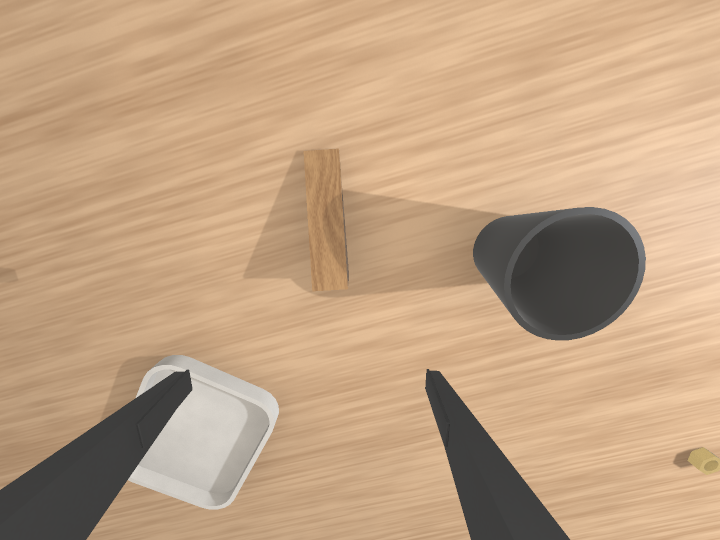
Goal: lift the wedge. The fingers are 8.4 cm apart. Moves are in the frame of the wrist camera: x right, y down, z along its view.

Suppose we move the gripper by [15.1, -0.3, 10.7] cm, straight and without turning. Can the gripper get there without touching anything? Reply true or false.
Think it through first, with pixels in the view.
Path of the gripper's tip: [308, 379] to [543, 319]
Height above the table: 13.0 cm to 2.7 cm
After 10.1 cm, a finger hits the cup at [550, 338].
Answer: false
